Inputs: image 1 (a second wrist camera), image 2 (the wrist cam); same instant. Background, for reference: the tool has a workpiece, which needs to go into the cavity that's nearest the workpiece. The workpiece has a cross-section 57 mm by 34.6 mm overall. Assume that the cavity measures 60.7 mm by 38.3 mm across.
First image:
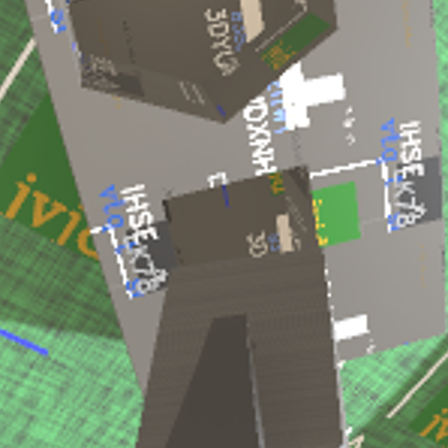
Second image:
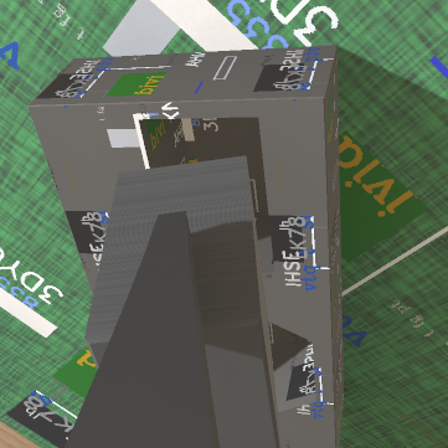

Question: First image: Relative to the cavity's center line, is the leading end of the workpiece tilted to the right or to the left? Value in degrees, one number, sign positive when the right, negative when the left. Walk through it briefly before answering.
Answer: Leading end at (266, 355)
30 mm back along its center line: (265, 440)
If it were straight, that would be at (299, 435)
The difference has a component of 32.9 px to the left
At about 4.64 px/mm, that's 32.9 / 4.64 = 7.1 mm
Its rear end leans asin(7.1 / 30) = 14° that way, so its leading end points to the right
Answer: 14
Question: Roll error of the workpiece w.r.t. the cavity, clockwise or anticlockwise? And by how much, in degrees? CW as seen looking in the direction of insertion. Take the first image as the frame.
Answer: Anticlockwise, 1 degree
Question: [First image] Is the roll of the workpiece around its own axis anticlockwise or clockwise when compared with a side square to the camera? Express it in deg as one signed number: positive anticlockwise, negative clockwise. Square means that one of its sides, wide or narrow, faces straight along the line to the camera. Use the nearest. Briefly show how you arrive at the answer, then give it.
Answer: Across its leading end, its midline runs from (201, 363) to (333, 347)
Square to the camera, that would run from (199, 354) to (333, 356)
So it's rolled about 10° anticlockwise
Answer: 10
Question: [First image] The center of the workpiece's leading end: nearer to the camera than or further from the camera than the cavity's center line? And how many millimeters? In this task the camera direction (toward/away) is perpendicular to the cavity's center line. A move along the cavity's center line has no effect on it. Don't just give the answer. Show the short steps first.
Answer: The first image: leading end at (266, 355), cavity at (254, 281)
The second image: leading end at (199, 245), cavity at (210, 201)
Let g be the gap along the axis, d the offset away from the first image's camera, and s the offset to the right in the first image
s ≈ -4.5 mm
In the first image it looks 17.6 mm out along the axis: 0.54 g + 0.84 d + 0.02 s = 17.6
In the second image it looks 13.4 mm out along the axis: 0.61 g - 0.63 d + 0.48 s = 13.4
Solving: g = 28.4 mm, d = 2.8 mm
Answer: Further, 2.8 mm
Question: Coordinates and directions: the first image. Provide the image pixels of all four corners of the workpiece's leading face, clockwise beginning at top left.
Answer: (175, 268), (319, 248), (343, 429), (222, 443)
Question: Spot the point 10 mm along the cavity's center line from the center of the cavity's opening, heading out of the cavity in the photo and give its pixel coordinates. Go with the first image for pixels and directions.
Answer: (262, 300)
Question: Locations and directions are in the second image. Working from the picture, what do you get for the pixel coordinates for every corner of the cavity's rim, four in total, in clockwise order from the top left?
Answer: (138, 119), (258, 116), (274, 273), (172, 268)
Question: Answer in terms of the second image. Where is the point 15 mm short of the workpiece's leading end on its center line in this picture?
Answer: (198, 278)
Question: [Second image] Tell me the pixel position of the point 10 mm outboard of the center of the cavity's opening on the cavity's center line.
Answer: (203, 218)
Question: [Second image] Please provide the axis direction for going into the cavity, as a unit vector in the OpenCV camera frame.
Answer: [0.24, -0.63, 0.74]
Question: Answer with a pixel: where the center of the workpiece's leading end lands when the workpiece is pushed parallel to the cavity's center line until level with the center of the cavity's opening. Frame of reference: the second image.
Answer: (221, 192)
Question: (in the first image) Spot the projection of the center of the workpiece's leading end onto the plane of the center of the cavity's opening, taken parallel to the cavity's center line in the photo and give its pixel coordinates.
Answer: (242, 295)
